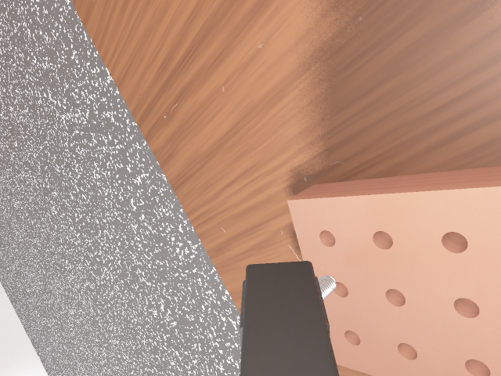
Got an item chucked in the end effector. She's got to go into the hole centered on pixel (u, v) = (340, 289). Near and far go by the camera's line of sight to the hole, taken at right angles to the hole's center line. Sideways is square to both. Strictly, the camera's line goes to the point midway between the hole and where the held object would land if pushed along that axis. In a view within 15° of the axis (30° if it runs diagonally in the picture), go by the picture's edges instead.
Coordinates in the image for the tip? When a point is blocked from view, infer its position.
(329,282)
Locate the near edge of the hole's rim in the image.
(344,285)
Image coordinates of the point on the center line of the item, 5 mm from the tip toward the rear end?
(321,289)
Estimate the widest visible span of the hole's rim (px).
19
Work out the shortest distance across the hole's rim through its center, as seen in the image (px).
12
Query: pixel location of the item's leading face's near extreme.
(333,277)
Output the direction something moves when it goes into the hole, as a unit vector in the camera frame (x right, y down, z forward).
[0.66, -0.32, 0.68]
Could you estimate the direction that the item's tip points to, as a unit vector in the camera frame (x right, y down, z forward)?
[0.66, -0.29, 0.69]
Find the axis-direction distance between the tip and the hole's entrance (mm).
7.9
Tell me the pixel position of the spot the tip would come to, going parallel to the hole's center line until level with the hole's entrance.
(340,271)
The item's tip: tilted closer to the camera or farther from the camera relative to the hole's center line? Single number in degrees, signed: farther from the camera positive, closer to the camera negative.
2
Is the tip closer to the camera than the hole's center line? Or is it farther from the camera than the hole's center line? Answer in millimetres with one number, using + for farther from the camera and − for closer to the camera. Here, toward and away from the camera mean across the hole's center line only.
-6.5
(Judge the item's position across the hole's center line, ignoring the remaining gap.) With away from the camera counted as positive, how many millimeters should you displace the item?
6.5 mm
